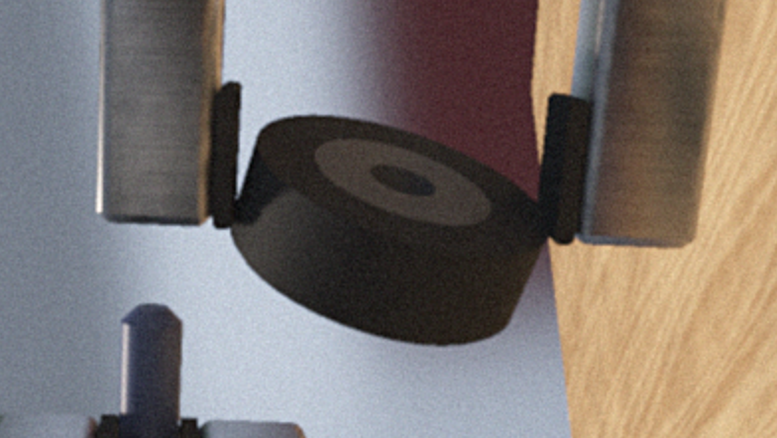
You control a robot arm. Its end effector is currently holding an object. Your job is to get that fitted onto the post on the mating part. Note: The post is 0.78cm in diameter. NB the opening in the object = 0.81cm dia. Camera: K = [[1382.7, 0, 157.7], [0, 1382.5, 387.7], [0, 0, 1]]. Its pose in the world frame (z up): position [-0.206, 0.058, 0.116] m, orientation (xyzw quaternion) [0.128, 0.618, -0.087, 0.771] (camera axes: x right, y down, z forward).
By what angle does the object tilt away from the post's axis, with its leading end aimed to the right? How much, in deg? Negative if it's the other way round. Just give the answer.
-14
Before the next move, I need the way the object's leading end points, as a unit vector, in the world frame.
[0.66, 0.62, 0.42]
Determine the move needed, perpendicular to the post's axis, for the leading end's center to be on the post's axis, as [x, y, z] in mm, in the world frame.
[-3.6, -3.0, 25.9]
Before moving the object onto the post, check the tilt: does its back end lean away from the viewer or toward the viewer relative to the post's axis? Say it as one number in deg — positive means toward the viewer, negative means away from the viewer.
+15
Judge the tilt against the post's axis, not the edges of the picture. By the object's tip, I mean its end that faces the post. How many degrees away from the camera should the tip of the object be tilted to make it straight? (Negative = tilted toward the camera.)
-15°
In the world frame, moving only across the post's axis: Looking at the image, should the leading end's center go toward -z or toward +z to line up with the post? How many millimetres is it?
+z, 25.9 mm
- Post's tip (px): (152, 306)
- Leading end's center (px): (369, 269)
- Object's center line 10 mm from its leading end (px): (396, 195)
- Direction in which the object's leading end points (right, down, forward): [-0.25, 0.82, 0.52]
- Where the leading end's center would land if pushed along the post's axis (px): (365, 318)
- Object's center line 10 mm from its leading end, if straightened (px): (375, 186)
